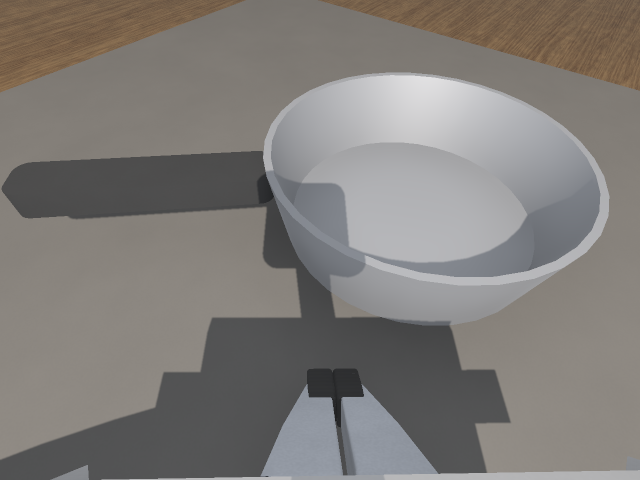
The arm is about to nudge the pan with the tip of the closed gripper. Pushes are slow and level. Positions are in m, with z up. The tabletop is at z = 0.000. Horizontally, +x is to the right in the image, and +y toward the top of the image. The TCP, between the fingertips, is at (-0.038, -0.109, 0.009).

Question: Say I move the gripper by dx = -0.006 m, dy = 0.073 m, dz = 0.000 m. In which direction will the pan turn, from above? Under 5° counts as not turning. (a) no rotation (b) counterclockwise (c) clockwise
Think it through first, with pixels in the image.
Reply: The push goes from (332, 381) to (317, 236).
In the image, it goes mostly up.
The center of mass is at (401, 196). Projected to the push's height, it's at (399, 205).
The push's line passes left of the center of mass.
Pushing up, left of the center of mass, turns it clockwise.
Answer: c

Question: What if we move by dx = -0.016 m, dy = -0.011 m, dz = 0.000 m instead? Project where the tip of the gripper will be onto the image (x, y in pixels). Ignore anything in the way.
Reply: (287, 410)

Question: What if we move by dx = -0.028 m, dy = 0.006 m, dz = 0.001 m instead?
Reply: (257, 364)
